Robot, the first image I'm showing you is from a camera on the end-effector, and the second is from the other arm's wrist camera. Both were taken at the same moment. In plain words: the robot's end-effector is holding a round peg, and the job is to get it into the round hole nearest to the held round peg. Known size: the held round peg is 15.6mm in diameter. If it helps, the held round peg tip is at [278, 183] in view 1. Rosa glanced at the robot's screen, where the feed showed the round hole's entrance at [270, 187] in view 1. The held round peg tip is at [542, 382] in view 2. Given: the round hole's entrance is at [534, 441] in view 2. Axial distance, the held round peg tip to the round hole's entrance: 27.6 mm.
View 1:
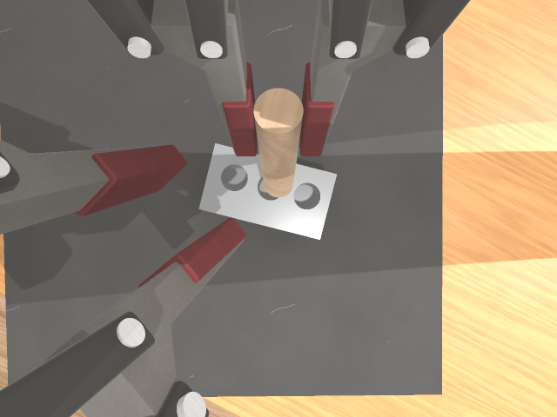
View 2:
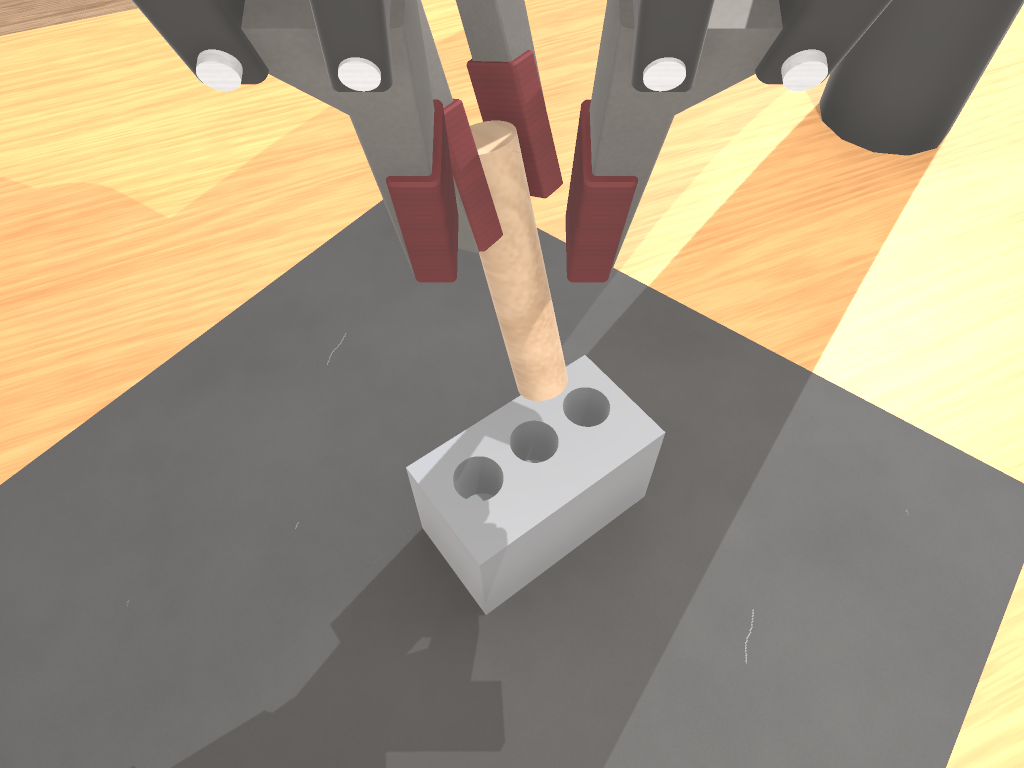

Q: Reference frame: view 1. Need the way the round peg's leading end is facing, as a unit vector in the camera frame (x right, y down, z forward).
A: [0.00, 0.22, 0.98]

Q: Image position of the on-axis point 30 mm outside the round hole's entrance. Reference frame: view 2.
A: [535, 389]

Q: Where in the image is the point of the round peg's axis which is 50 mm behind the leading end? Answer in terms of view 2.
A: [508, 245]

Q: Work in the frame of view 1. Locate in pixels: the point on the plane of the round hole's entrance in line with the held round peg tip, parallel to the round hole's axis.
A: [278, 185]

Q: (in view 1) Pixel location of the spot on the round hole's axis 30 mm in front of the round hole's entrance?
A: [269, 185]

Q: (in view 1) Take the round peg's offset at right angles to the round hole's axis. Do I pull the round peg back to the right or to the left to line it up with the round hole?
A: left

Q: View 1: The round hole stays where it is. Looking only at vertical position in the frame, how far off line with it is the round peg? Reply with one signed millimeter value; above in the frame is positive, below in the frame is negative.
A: +1 mm

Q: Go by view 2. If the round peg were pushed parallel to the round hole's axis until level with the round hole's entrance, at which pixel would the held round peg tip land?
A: [540, 430]

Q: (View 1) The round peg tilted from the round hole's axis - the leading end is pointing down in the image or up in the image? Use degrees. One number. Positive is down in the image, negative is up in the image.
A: +14

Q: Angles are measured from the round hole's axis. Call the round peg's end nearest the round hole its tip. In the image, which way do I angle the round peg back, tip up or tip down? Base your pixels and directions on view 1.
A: Tip up

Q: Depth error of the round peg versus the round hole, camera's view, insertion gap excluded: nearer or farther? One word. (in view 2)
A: farther

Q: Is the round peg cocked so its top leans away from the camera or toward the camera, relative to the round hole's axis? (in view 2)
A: away

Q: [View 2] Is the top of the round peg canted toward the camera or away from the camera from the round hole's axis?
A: away
